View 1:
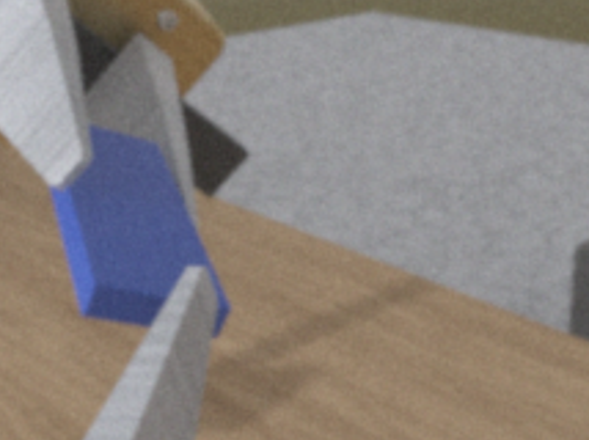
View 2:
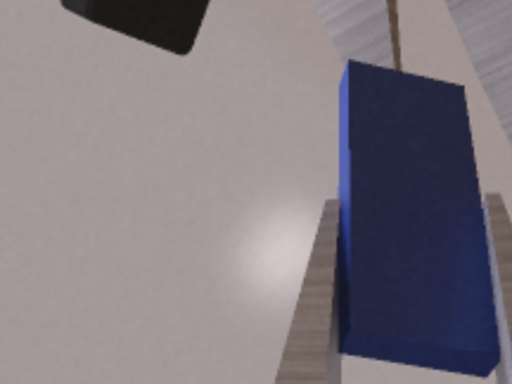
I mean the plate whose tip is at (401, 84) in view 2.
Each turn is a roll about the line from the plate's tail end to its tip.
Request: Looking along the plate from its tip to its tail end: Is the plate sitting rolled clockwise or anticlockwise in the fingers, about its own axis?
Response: Anticlockwise
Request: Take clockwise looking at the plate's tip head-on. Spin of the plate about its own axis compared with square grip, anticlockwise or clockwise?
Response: Anticlockwise
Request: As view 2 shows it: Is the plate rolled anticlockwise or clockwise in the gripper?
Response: Clockwise
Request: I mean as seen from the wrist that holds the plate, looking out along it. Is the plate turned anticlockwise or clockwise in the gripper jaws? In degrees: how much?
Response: 21 degrees clockwise
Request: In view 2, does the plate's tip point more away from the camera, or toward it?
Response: Away
